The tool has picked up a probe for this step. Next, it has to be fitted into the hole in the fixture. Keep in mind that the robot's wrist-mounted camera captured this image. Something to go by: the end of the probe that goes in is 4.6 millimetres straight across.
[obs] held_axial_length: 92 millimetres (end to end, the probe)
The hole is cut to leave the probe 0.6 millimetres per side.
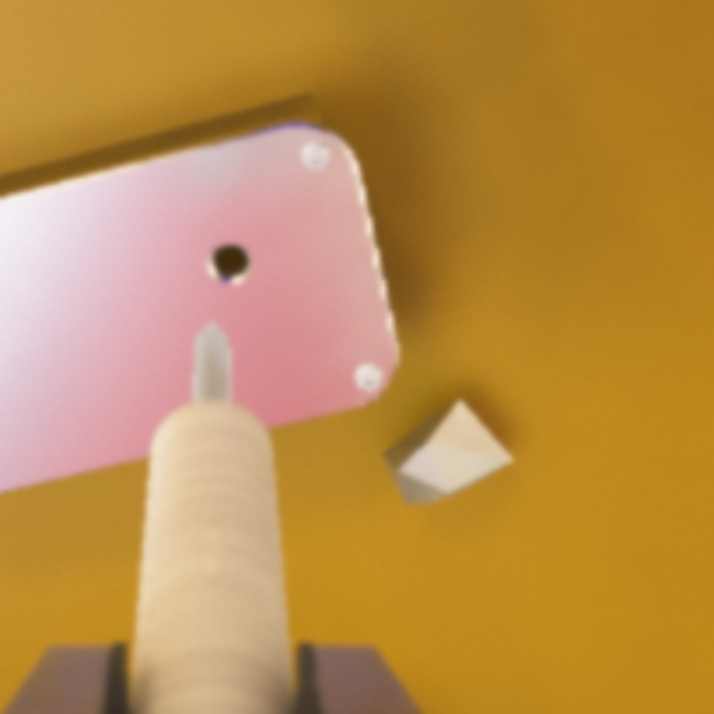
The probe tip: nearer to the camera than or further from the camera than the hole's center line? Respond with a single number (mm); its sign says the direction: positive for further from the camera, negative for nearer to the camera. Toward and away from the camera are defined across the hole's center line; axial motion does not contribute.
-2.5

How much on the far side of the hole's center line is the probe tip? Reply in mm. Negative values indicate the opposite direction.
-2.5

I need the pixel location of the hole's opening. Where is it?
(230, 263)

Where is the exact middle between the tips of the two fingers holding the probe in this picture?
(212, 710)

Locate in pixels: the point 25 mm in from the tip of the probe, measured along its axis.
(212, 409)

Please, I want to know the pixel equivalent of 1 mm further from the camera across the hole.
6.1

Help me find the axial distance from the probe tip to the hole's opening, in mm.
29.4

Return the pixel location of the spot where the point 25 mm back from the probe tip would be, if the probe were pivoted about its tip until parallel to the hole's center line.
(212, 409)

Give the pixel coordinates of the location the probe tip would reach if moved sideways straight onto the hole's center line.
(232, 340)

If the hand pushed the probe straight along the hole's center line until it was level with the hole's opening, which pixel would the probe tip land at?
(212, 248)
